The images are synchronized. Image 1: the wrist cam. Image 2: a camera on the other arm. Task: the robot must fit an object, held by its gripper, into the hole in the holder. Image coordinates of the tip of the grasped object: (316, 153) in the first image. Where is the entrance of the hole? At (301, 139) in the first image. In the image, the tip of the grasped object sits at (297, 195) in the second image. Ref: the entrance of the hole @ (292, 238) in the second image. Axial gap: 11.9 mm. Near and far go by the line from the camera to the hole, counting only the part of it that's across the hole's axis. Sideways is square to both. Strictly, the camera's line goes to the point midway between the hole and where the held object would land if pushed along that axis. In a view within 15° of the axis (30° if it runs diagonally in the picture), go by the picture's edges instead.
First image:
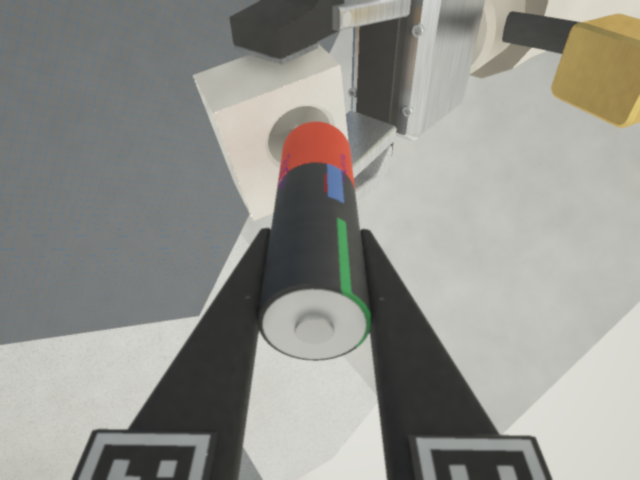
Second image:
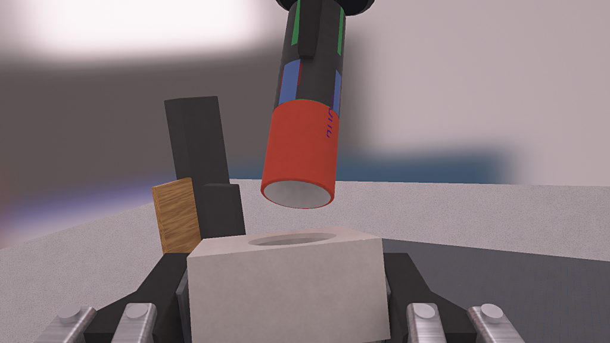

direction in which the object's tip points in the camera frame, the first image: [0.01, -0.62, 0.79]
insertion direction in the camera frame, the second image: [0.08, 1.00, -0.05]
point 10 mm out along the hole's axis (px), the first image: (313, 156)
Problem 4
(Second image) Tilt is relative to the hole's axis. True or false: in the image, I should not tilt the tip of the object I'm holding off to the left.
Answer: True
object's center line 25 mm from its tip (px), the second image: (305, 122)
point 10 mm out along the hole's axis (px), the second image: (289, 203)
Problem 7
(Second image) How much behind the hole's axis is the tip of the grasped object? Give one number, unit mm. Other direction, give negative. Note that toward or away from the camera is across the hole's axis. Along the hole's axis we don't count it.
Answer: -0.1
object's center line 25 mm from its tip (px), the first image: (315, 196)
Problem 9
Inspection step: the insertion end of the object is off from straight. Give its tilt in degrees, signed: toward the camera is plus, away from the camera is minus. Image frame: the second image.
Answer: 24.2°
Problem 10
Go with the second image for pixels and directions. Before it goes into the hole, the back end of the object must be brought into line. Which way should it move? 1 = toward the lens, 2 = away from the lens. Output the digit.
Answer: 1
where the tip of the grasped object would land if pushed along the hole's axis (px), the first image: (301, 133)
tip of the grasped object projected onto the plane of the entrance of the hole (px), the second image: (300, 238)
